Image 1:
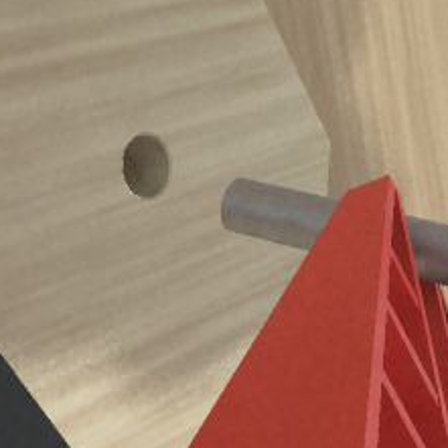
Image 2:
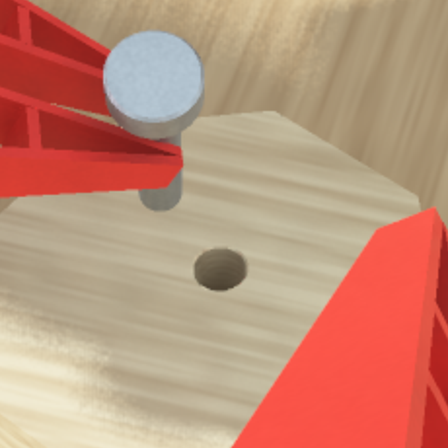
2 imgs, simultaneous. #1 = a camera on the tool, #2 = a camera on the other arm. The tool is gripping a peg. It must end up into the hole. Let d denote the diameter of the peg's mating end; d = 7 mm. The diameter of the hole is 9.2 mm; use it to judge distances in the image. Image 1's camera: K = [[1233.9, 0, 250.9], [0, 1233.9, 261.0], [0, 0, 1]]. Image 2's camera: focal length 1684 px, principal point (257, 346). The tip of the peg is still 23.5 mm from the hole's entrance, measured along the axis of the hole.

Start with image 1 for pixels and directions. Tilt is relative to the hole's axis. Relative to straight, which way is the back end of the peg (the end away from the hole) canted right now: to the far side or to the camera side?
Far side
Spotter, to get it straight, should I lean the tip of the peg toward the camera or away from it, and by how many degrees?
Away from the camera, 10°
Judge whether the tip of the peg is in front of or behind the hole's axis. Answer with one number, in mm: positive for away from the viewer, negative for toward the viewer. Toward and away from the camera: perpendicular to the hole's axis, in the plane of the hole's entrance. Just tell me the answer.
-6.9
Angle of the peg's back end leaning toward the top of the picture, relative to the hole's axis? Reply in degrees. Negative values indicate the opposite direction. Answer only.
-13
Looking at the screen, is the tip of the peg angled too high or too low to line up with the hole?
Too high
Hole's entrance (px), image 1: (147, 166)
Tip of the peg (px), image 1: (236, 204)
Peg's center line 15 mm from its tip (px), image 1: (338, 229)
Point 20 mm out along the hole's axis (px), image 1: (250, 159)
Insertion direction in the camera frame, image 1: [-0.74, -0.01, 0.68]
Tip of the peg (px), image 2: (160, 191)
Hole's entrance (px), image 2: (219, 268)
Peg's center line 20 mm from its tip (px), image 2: (157, 140)
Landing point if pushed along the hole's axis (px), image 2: (168, 277)
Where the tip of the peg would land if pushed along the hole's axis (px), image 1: (114, 208)
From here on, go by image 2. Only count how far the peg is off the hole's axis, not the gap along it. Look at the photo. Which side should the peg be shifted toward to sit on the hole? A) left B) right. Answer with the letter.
B
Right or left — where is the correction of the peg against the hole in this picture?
Right
